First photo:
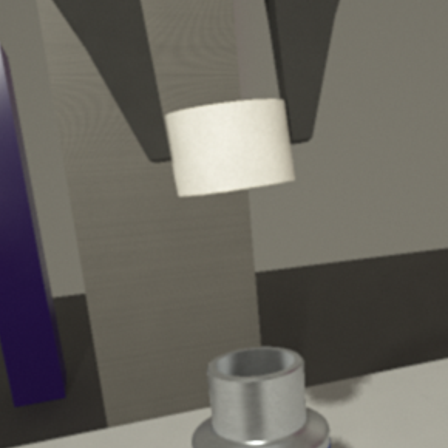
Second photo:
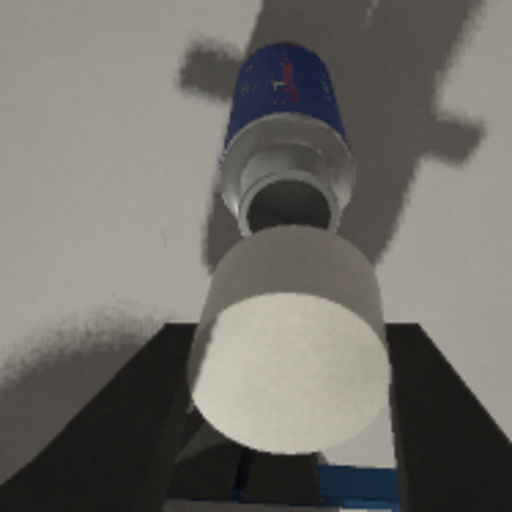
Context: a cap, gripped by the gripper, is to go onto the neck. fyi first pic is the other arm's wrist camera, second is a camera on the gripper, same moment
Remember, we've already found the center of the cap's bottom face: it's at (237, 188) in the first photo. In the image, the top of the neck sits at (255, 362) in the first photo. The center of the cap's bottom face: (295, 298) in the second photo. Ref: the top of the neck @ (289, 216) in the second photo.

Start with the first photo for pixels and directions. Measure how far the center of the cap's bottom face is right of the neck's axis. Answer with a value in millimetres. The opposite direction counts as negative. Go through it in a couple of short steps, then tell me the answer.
Leading end at (237, 188), neck at (255, 362)
Gap along the axis ≈ 44.8 mm
Pushed straight on, it lands at (251, 351)
Its miss has a component of 2.8 px left
Scale that way ≈ 3.67 px/mm
Offset = 2.8 / 3.67 = 0.8 mm
Answer: -0.8

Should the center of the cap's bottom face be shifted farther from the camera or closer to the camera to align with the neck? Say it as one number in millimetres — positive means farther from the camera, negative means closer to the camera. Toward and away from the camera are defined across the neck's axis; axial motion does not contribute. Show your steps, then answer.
The first photo: leading end at (237, 188), neck at (255, 362)
The second photo: leading end at (295, 298), neck at (289, 216)
Let g be the gap along the axis, d the offset away from the first photo's camera, and s the offset to the right in the first photo
s ≈ -0.8 mm
In the first photo it looks 45.3 mm out along the axis: 0.94 g + 0.34 d = 45.3
In the second photo it looks 14.5 mm out along the axis: 0.5 g - 0.86 d + 0.12 s = 14.5
Solving: g = 44.9 mm, d = 9.1 mm
Answer: -9.1

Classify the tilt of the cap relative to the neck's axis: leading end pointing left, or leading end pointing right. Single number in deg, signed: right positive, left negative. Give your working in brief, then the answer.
Leading end at (237, 188)
10 mm back along its center line: (230, 148)
If it were straight, that would be at (233, 147)
The difference has a component of 3.3 px left
At about 3.95 px/mm, that's 3.3 / 3.95 = 0.8 mm
Its back end leans asin(0.8 / 10) = 5° that way, so its leading end points right
Answer: 5
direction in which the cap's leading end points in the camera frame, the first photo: [0.14, 0.95, 0.28]
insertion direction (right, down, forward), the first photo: [0.05, 0.96, 0.28]
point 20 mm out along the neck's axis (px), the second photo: (291, 262)
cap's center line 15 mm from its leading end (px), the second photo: (290, 358)
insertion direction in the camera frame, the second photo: [-0.08, -0.37, 0.92]
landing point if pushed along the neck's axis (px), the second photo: (290, 183)

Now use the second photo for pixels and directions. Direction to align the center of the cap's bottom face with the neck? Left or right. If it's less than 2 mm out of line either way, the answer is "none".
none
